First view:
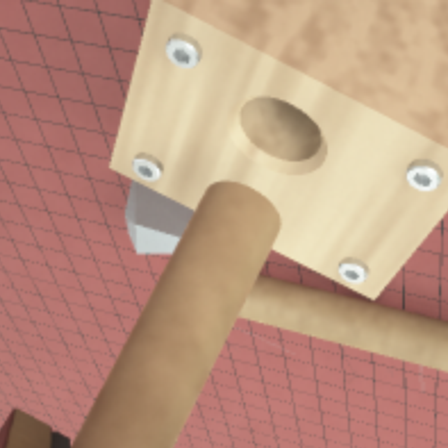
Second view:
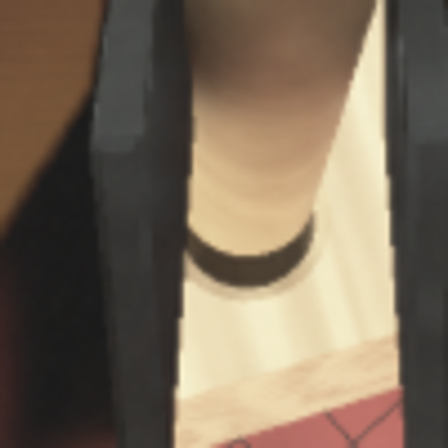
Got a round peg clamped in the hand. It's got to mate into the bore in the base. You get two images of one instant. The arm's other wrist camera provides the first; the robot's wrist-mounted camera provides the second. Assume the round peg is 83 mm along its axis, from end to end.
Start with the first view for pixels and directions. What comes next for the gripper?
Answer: It's lined up and straight, so guide it straight in.
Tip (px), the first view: (242, 211)
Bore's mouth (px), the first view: (276, 137)
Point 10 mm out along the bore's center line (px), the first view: (249, 196)
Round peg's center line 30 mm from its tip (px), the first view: (144, 404)
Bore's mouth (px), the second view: (247, 218)
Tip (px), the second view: (247, 188)
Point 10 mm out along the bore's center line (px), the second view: (247, 194)
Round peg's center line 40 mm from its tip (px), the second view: (270, 54)
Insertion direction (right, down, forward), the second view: [-0.13, 0.29, 0.95]
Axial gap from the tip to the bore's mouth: 0.0124 m
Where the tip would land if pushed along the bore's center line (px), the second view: (248, 218)
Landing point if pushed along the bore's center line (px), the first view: (276, 136)
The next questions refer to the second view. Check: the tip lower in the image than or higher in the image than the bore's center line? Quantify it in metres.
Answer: 0.0000 m
